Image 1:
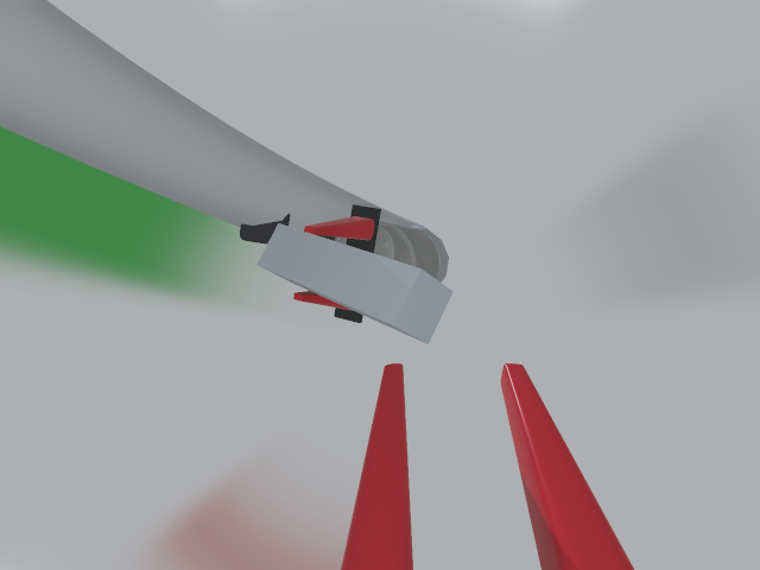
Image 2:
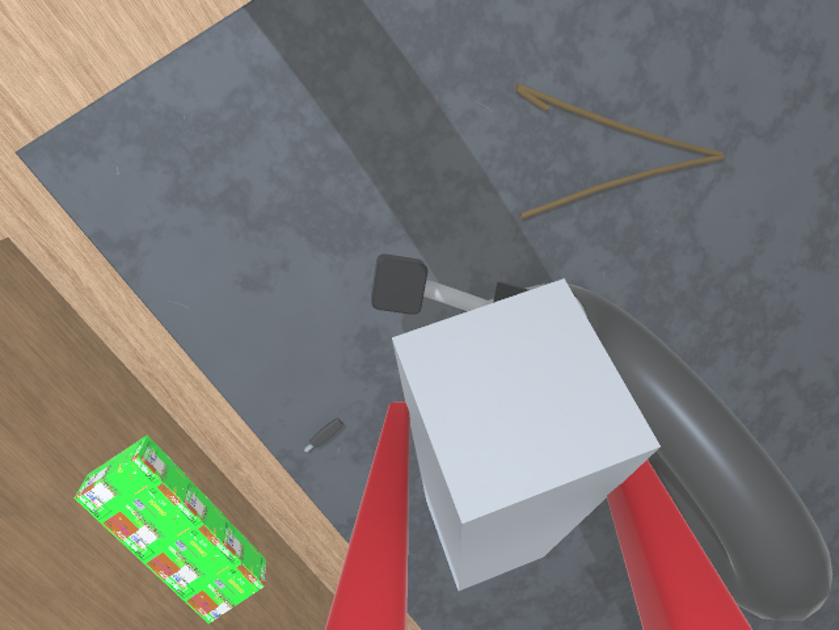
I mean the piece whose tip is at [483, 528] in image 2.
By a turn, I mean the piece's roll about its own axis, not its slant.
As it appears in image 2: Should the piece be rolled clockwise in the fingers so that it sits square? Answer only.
yes
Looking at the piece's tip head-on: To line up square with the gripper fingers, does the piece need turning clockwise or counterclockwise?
counterclockwise
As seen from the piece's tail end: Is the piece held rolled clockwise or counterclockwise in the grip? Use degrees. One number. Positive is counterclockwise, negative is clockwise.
+20
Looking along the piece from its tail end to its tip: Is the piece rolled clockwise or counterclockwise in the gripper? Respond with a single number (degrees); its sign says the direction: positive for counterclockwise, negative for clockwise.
+20
